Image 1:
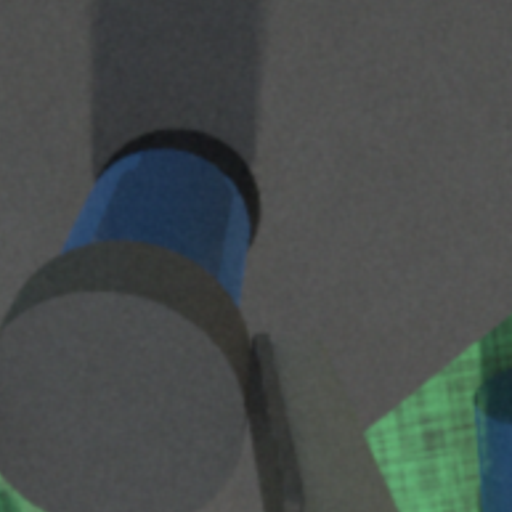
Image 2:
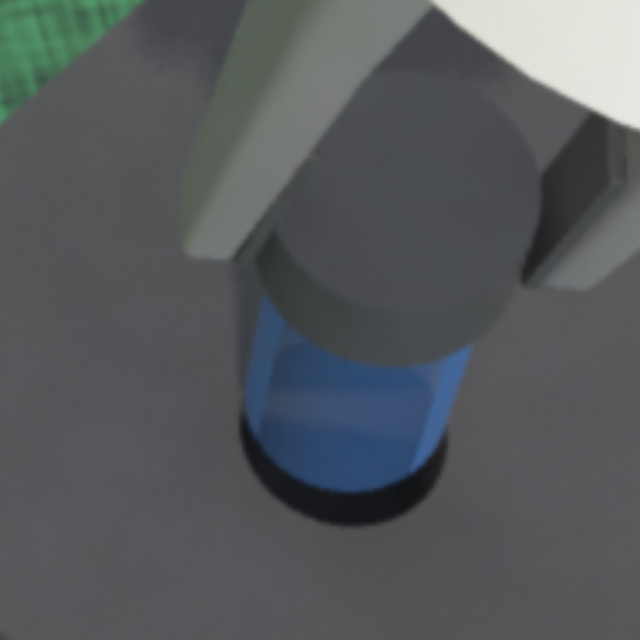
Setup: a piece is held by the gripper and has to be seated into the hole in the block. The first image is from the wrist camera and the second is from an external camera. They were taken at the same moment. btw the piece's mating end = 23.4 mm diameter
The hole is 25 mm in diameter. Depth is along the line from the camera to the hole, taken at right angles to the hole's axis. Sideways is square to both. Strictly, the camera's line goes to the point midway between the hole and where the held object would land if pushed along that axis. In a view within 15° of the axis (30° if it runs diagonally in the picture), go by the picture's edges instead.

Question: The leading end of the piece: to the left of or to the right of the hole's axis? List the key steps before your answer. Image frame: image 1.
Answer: Tip at [165, 227], hole at [175, 211]
Gap along the axis ≈ 7.4 mm
Pushed straight in, it lands at [165, 210]
Its miss has a component of 9.6 px to the left
Scale that way ≈ 6.86 px/mm
Offset = 9.6 / 6.86 = 1.4 mm
Answer: Left

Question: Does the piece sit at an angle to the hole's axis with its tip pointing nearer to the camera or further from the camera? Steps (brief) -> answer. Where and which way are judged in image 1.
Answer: Tip at [165, 227]
50 mm back along its center line: [113, 397]
If it were straight, that would be at [166, 385]
The difference has a component of 12.5 px further from the camera
At about 8.59 px/mm, that's 12.5 / 8.59 = 1.5 mm
Its rear end leans asin(1.5 / 50) = 2° that way, so its tip points nearer to the camera
Answer: Nearer

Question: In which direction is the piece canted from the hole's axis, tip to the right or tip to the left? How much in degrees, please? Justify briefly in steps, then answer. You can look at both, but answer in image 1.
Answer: Tip at [165, 227]
50 mm back along its center line: [113, 397]
If it were straight, that would be at [166, 385]
The difference has a component of 53.7 px to the left
At about 9.6 px/mm, that's 53.7 / 9.6 = 5.6 mm
Its rear end leans asin(5.6 / 50) = 6° that way, so its tip points to the right
Answer: 6° right
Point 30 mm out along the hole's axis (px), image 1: [177, 288]
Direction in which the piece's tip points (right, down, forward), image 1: [0.17, -0.42, 0.89]
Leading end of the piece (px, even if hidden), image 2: [345, 402]
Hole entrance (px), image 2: [343, 431]
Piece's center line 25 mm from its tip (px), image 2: [370, 310]
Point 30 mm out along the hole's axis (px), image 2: [402, 316]
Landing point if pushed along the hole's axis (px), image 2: [331, 429]
